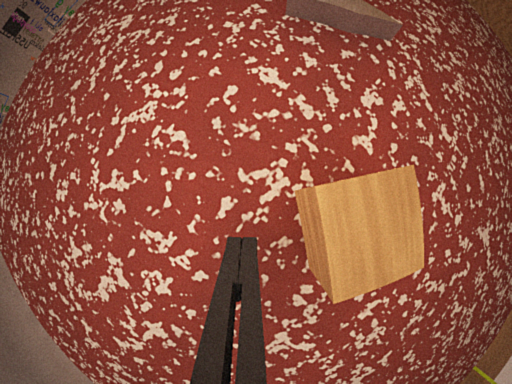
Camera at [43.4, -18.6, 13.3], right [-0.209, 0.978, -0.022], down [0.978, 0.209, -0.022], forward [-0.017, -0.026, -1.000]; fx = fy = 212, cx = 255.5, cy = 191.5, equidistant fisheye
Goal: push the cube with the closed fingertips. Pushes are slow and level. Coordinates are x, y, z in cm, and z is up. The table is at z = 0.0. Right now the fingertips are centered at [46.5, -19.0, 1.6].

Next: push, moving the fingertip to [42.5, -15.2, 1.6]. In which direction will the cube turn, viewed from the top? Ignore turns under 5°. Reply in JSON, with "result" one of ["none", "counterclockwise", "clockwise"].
{"result": "clockwise"}

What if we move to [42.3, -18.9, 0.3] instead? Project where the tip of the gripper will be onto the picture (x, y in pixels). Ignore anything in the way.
[260, 177]

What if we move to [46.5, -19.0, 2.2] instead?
[242, 250]
